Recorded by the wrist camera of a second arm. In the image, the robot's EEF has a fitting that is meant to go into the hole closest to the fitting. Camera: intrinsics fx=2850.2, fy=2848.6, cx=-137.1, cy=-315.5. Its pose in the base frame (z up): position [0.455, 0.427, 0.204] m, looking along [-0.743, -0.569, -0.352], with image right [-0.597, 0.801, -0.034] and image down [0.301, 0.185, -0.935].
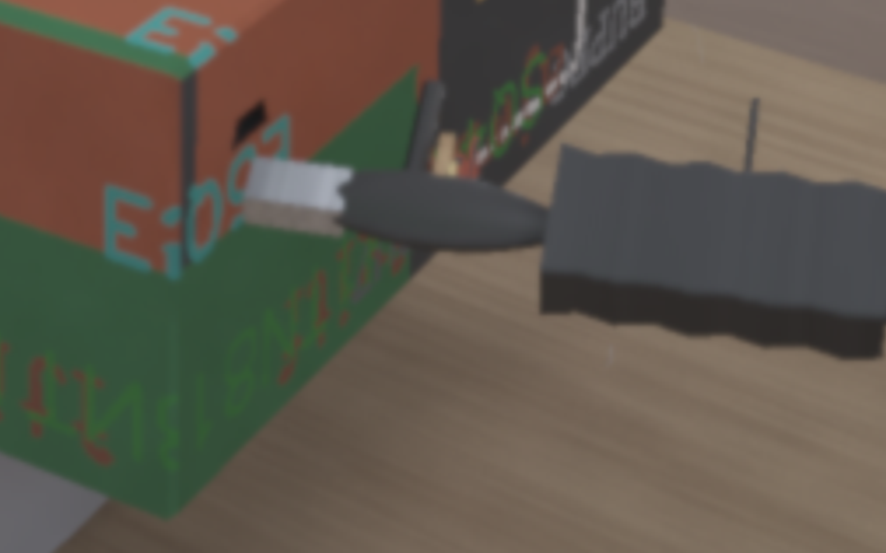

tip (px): (250, 185)
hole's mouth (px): (250, 122)
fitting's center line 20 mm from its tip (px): (485, 218)
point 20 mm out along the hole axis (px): (459, 187)
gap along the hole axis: 3 mm
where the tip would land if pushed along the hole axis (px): (216, 174)

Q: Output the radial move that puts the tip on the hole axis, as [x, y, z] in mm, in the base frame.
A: [-5.8, 0.0, 2.4]

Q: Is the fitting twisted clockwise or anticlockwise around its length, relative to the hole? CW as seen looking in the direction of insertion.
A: anticlockwise

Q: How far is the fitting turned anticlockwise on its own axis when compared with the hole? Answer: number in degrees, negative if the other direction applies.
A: +20

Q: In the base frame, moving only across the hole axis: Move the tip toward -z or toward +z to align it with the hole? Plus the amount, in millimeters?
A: 2 mm +z

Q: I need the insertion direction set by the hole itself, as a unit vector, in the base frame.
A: [0.00, -1.00, 0.00]

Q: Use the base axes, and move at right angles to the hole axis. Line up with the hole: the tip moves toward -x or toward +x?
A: -x

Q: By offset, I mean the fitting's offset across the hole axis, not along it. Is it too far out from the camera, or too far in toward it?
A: Too far in toward the camera, 3 mm.

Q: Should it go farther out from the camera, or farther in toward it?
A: Farther out from the camera, 3 mm.

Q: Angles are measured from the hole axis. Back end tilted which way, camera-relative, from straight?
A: Away from the camera.

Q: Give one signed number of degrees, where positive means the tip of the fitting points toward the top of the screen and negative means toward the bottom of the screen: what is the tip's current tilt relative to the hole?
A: -10

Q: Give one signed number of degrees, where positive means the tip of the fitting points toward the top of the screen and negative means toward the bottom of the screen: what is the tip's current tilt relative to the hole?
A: -10
